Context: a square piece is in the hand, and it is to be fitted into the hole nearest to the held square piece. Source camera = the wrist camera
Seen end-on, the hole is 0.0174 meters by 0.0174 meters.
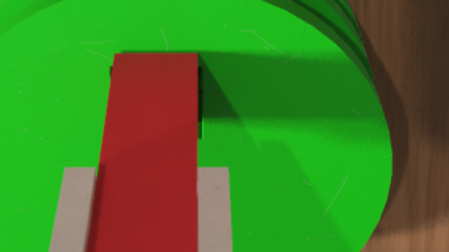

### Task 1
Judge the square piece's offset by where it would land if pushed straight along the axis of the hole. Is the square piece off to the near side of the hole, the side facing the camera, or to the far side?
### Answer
near
